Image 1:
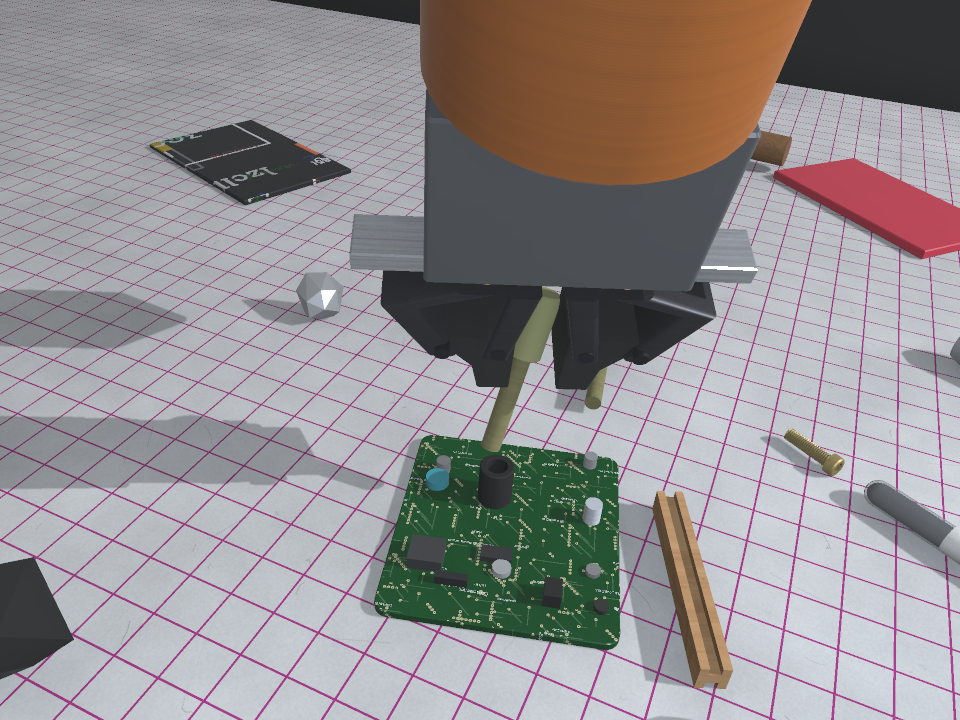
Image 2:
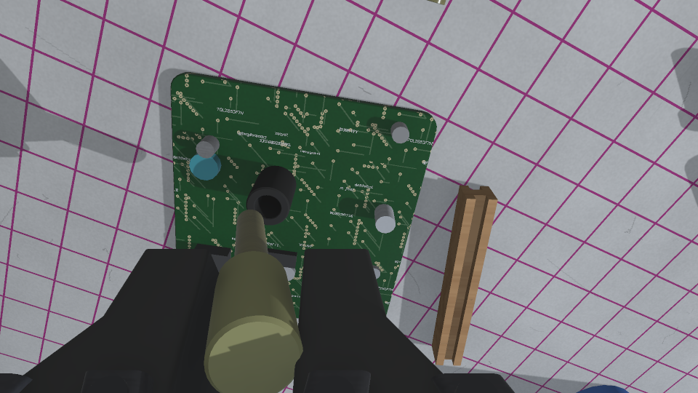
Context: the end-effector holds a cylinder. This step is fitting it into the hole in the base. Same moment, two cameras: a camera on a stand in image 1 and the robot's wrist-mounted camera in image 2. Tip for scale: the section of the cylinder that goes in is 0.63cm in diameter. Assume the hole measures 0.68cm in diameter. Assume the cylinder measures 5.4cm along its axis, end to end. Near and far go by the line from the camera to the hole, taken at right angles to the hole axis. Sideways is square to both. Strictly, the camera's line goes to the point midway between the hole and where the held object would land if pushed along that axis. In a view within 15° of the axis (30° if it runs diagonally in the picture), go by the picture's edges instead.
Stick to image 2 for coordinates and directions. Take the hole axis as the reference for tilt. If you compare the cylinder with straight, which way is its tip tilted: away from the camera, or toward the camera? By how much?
Away from the camera, 17.2 degrees
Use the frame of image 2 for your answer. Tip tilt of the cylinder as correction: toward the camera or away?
As correction, the tip should be tilted 17.2° toward the camera.
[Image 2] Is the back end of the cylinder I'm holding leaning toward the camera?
Yes.
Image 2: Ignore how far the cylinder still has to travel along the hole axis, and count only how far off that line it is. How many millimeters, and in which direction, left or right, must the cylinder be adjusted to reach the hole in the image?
2.5 mm, right
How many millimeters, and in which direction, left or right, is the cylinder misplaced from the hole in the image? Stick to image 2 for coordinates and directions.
2.5 mm, left
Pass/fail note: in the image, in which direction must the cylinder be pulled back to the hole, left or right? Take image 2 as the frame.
Right
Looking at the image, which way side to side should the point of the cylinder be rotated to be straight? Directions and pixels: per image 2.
Right
